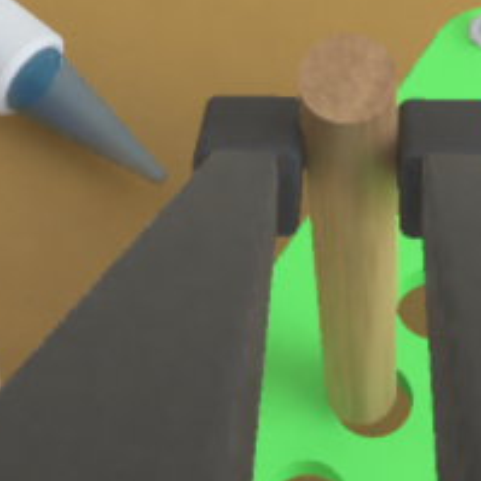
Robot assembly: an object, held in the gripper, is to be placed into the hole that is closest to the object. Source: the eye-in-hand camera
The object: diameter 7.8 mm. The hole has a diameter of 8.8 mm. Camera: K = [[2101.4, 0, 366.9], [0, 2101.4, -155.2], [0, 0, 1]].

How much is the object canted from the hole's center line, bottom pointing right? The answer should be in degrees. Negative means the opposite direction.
1
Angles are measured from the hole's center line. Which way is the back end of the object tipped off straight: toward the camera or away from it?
The back end is tipped toward the camera.
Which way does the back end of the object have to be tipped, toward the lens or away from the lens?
Away from the lens
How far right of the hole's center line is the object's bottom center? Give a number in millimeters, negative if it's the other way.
-1
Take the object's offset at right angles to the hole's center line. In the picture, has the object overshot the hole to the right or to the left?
It has overshot to the left.
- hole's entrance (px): [372, 398]
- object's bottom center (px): [360, 389]
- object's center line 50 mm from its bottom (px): [352, 206]
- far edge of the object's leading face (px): [362, 354]
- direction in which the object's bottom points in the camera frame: [0.01, 0.54, 0.84]
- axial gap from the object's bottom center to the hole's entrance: 1 mm
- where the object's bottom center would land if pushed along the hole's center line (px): [360, 394]
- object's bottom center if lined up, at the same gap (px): [372, 393]
